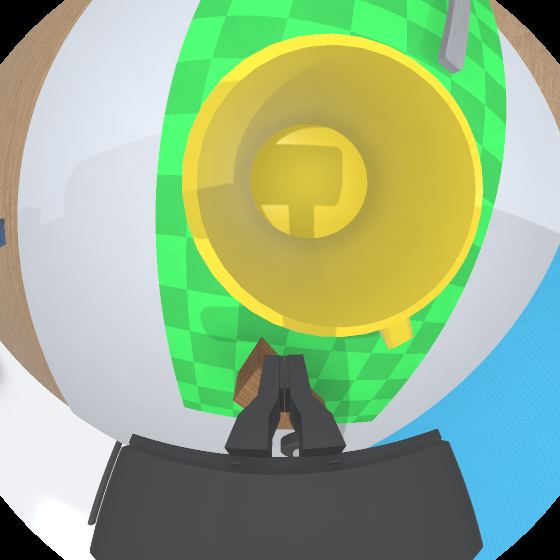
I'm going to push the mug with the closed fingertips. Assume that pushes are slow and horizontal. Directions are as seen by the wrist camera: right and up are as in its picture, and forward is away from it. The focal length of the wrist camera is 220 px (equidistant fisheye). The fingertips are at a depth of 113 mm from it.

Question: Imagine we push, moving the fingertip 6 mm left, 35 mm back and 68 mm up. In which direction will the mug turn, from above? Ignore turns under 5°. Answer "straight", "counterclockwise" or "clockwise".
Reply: clockwise

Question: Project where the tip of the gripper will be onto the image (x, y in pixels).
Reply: (268, 225)

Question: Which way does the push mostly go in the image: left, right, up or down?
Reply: up

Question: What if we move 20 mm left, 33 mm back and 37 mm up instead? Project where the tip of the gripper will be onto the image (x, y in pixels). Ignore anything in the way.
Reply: (233, 310)

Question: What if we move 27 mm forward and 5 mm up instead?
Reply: (283, 346)

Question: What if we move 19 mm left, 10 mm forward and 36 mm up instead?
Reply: (251, 302)
